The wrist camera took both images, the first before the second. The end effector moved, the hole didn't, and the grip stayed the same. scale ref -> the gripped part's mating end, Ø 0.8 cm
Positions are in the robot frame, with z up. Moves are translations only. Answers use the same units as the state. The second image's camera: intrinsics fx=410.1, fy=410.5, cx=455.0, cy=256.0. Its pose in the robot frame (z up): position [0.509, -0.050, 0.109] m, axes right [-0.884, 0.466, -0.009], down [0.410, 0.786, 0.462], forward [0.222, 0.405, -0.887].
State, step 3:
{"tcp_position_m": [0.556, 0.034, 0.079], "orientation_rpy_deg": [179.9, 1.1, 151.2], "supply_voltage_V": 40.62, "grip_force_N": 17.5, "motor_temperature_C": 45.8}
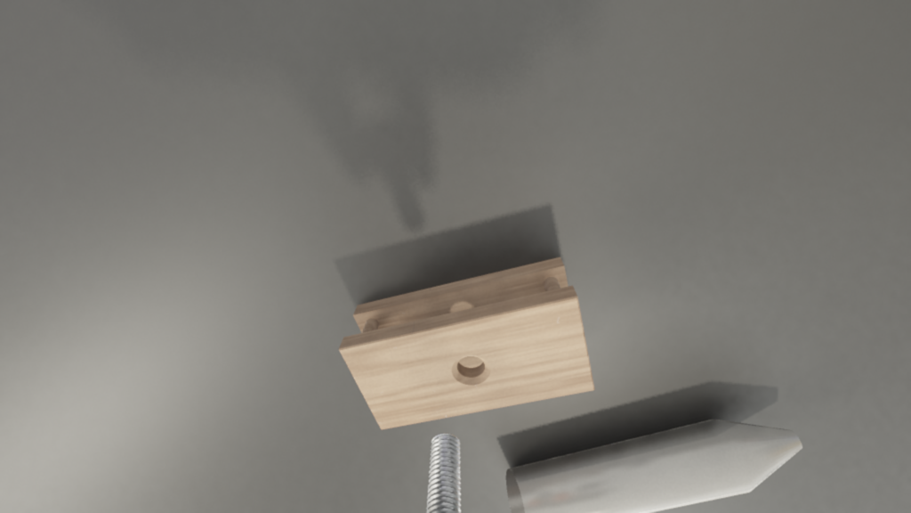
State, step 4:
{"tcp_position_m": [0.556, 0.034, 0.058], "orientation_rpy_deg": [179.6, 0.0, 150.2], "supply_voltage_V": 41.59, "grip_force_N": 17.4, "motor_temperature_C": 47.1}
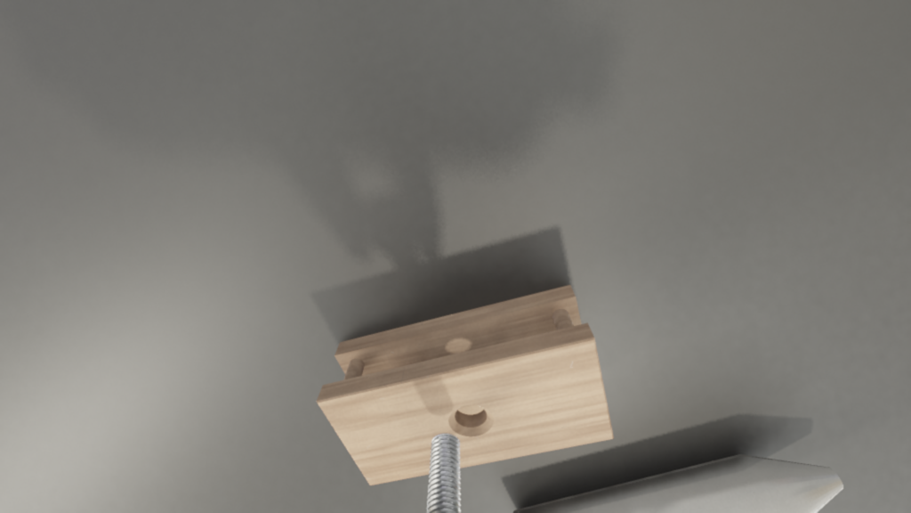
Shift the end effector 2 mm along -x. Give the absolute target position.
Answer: [0.554, 0.034, 0.058]

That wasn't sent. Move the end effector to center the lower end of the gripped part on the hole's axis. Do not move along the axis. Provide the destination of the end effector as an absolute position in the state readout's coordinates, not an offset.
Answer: [0.550, 0.038, 0.058]

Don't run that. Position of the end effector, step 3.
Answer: [0.556, 0.034, 0.079]
